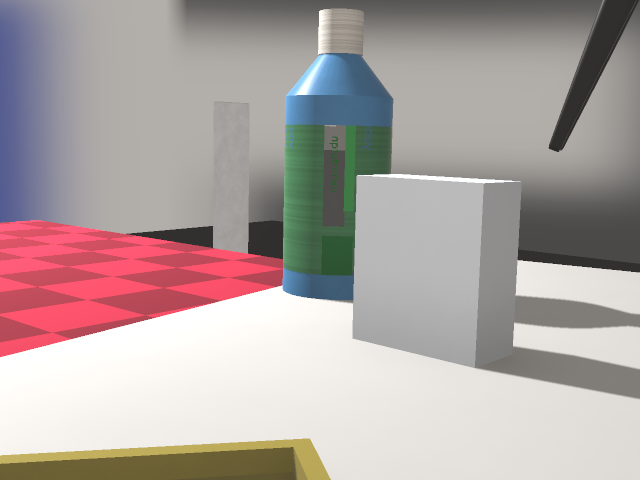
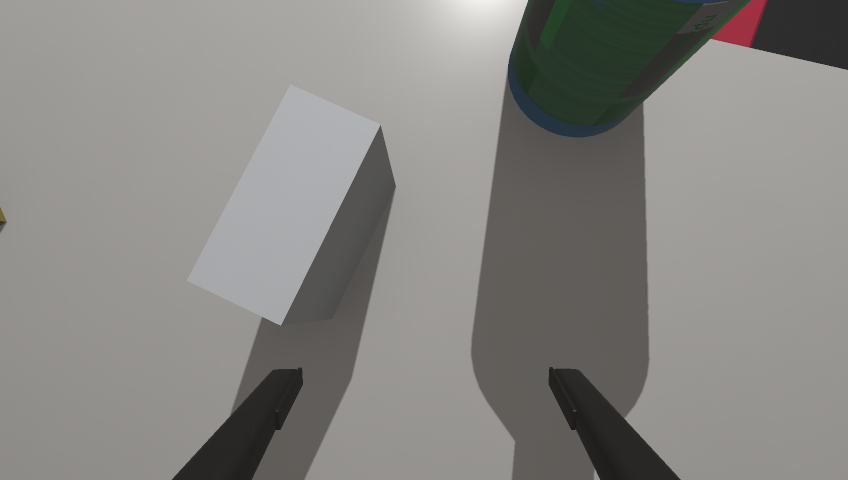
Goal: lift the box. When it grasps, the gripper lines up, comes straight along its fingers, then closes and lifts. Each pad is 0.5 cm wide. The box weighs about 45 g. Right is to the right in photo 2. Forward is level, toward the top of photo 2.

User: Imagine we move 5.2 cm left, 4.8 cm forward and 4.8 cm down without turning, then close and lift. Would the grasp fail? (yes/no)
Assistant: no

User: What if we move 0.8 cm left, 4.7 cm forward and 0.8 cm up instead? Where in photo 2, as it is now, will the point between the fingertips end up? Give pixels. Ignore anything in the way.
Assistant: [396, 198]

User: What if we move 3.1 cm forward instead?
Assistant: [425, 261]
